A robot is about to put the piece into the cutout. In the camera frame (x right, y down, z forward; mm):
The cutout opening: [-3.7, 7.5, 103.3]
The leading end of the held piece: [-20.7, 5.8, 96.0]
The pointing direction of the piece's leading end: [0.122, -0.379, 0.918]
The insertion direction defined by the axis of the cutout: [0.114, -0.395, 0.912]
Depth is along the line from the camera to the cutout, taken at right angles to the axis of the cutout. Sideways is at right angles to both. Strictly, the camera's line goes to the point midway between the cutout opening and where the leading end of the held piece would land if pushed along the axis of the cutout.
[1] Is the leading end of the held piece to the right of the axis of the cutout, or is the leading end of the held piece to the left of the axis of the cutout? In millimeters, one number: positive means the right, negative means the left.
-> -16.6

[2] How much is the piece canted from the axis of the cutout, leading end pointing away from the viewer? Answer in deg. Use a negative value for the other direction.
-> 0.7

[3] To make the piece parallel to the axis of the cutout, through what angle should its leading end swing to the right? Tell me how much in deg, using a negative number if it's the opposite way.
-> -0.9
